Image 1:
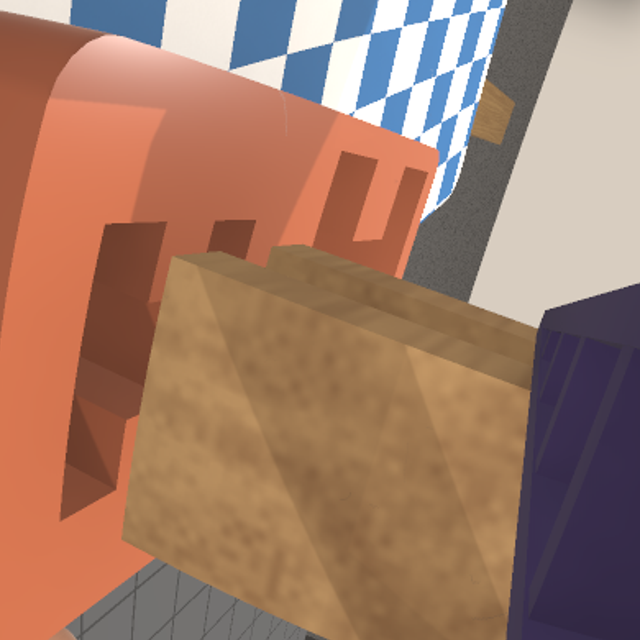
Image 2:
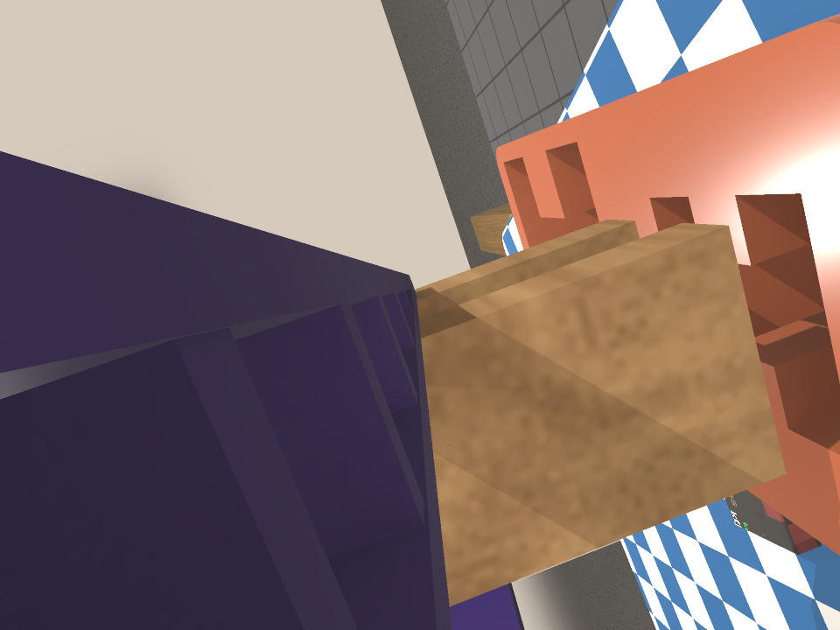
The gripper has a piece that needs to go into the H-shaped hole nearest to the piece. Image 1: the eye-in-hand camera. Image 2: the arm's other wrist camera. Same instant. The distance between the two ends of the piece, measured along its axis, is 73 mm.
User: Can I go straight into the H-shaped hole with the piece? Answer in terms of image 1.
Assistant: Yes. It's lined up and straight, so push it straight in.

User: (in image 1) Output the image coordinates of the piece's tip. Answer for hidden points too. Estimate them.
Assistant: [215, 377]

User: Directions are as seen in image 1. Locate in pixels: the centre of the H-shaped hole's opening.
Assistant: [161, 355]

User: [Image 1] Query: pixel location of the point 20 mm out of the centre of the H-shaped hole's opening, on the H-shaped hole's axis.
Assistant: [274, 403]

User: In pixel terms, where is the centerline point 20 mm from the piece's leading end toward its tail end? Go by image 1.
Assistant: [336, 427]

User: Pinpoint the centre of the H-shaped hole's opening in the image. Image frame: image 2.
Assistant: [737, 310]

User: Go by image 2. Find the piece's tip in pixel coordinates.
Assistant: [684, 328]

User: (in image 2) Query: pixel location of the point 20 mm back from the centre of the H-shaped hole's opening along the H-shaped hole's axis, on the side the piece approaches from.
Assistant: [630, 350]

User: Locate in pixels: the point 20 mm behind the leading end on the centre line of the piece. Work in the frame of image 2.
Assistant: [577, 368]

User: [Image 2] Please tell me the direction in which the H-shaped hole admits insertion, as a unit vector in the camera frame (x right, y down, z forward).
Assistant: [0.94, -0.34, 0.05]

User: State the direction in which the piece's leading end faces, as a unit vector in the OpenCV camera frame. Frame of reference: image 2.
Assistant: [0.94, -0.34, 0.05]

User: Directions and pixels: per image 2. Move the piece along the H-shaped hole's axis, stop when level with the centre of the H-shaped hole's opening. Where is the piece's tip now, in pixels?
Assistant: [734, 309]

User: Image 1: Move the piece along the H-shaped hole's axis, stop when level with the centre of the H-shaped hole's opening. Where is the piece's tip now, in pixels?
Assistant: [163, 354]

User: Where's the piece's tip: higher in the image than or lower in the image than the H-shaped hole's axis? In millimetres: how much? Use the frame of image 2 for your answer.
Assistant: 0.3 mm higher
